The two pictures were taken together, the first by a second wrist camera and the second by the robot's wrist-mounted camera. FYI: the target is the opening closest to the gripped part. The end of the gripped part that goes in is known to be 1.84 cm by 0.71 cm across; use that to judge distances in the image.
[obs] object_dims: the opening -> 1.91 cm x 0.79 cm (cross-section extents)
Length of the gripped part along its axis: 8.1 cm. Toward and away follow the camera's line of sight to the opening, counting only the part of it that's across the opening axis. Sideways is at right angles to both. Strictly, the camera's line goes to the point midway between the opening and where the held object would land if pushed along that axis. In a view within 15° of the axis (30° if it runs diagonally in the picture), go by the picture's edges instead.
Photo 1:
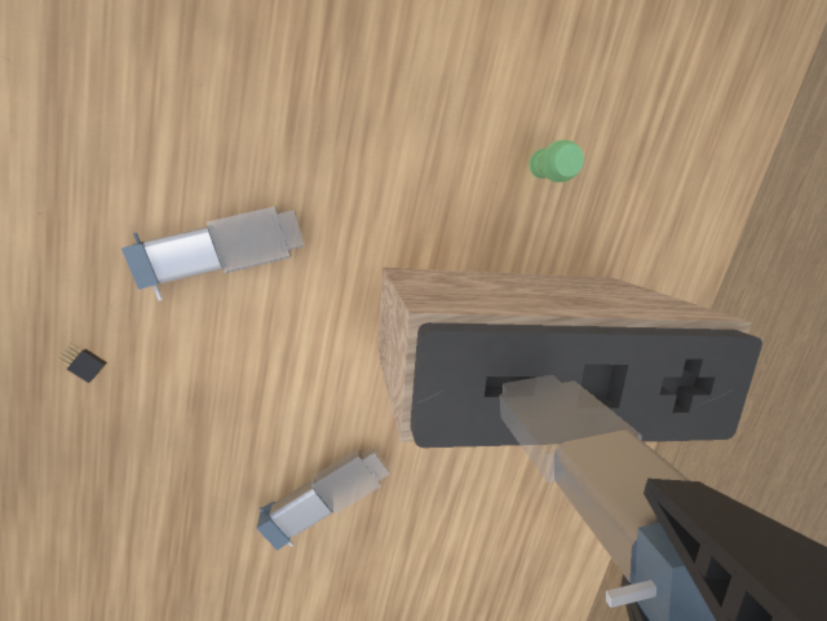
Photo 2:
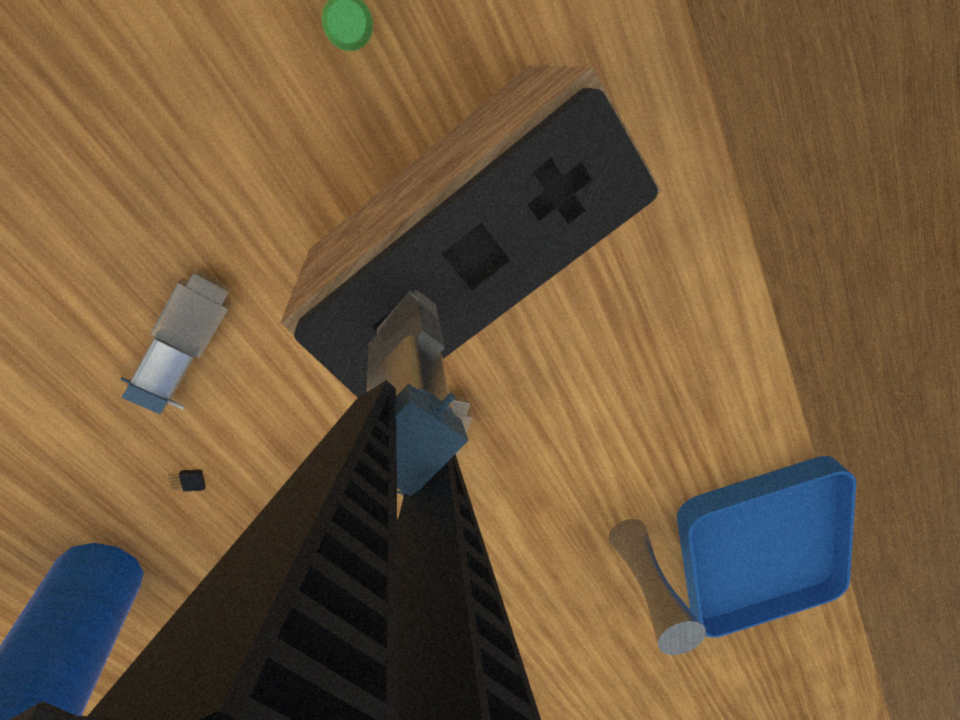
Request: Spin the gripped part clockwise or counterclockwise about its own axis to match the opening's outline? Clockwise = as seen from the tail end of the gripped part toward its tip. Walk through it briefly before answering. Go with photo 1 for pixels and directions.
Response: Across its tip, its midline runs from (503, 392) to (550, 383)
Matched to the opening, that would run from (503, 388) to (550, 388)
So it's rolled about 11° counterclockwise
Answer: Clockwise

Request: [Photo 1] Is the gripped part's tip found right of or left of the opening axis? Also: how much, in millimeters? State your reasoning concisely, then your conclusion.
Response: Tip at (527, 388), opening at (510, 386)
Gap along the axis ≈ 6.2 mm
Pushed straight in, it lands at (520, 380)
Its miss has a component of 11.2 px right
Scale that way ≈ 2.78 px/mm
Offset = 11.2 / 2.78 = 4.0 mm
Answer: Right, 4.0 mm

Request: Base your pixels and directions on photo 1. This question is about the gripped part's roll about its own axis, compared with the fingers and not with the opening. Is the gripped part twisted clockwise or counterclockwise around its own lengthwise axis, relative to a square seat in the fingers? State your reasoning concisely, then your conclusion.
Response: Across its tip, its midline runs from (503, 392) to (550, 383)
Square in the fingers, that would run from (503, 388) to (550, 388)
So it's rolled about 11° counterclockwise
Answer: Counterclockwise
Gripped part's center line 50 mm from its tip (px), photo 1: (613, 478)
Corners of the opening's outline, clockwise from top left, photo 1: (486, 376), (537, 376), (533, 396), (484, 397)
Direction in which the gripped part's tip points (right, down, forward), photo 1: [-0.16, -0.27, 0.95]
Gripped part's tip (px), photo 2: (401, 315)
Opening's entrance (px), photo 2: (398, 318)
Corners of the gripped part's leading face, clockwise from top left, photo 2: (409, 291), (424, 302), (393, 337), (378, 327)
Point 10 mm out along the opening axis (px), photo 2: (398, 329)
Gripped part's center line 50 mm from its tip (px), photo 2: (406, 384)
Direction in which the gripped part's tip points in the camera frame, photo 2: [-0.14, -0.46, 0.88]
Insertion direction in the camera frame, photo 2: [-0.14, -0.46, 0.88]
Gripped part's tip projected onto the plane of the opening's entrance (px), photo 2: (400, 308)
